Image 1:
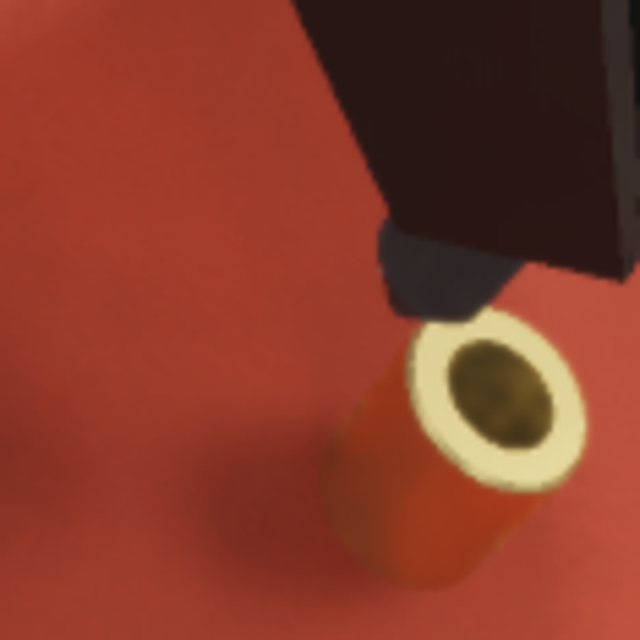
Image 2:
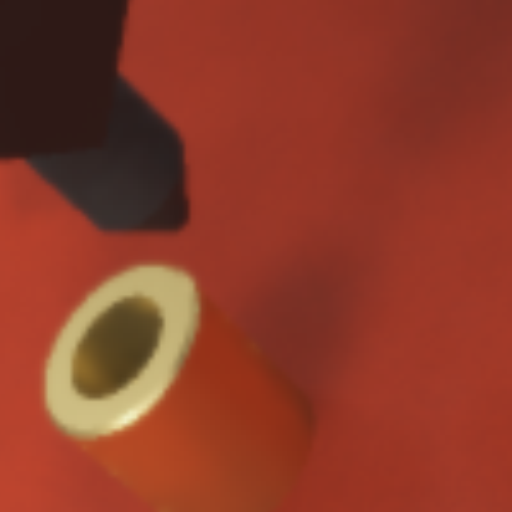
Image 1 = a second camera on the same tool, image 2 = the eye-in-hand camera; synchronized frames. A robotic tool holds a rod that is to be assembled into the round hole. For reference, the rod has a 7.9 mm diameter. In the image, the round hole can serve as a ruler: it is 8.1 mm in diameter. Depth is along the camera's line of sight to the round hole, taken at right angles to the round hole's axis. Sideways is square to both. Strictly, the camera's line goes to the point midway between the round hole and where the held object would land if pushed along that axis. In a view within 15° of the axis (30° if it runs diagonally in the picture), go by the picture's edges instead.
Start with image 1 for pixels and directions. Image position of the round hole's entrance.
x=501, y=395
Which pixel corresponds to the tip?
x=400, y=307
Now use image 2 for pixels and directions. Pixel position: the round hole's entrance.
x=116, y=347
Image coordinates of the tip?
x=180, y=221
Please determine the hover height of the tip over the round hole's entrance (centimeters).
0.29 cm
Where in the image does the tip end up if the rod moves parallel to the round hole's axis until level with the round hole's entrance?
x=205, y=247
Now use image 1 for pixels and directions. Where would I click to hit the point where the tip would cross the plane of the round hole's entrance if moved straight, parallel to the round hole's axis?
x=380, y=331
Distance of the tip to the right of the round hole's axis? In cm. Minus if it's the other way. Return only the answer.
-0.83
